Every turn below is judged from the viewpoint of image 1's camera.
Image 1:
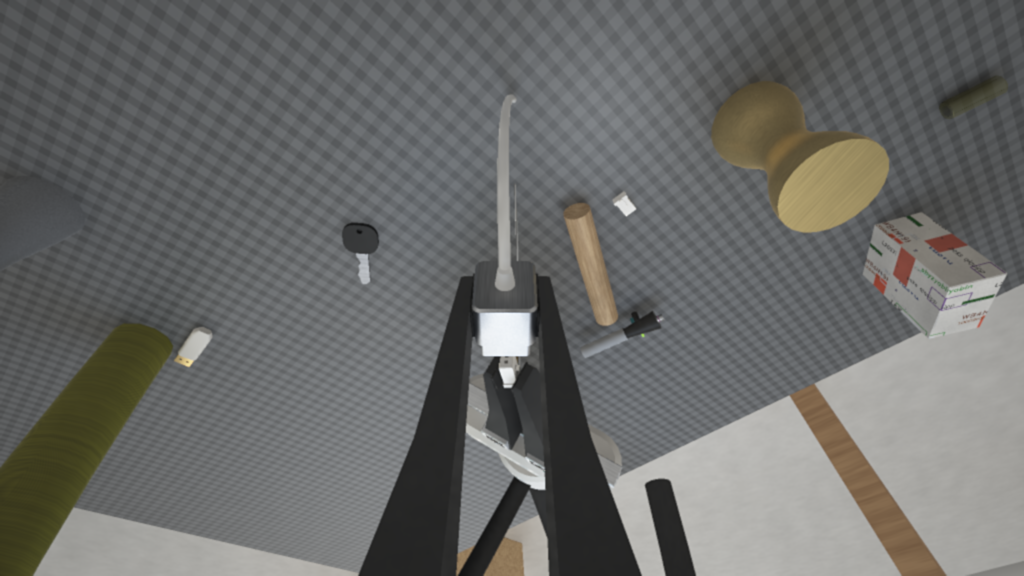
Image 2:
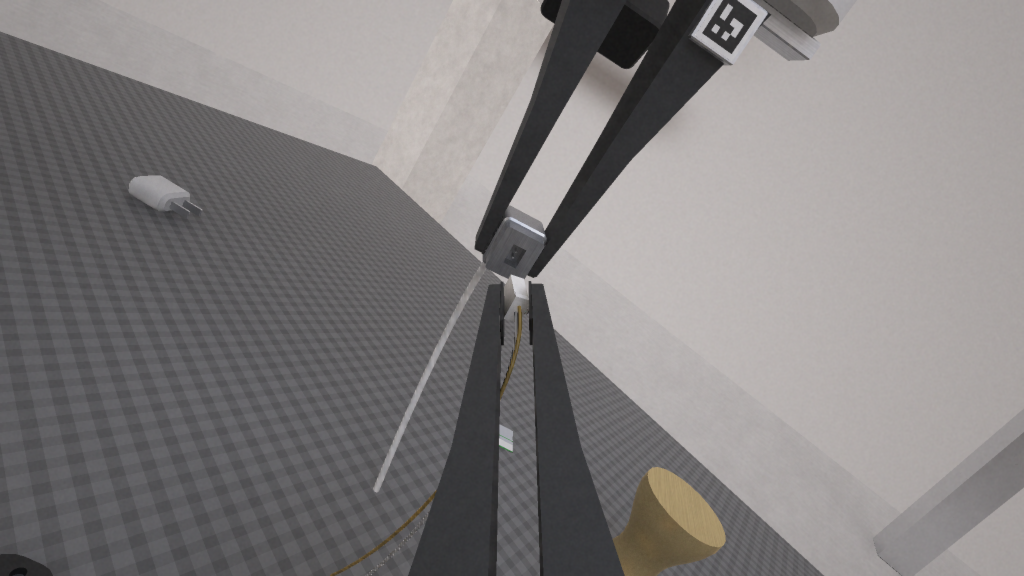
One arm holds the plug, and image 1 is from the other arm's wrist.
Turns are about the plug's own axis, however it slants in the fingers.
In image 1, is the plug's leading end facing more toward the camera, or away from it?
toward
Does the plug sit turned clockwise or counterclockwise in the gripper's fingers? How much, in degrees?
counterclockwise, 27°
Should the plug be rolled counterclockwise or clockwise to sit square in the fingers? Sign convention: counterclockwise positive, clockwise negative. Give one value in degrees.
-27
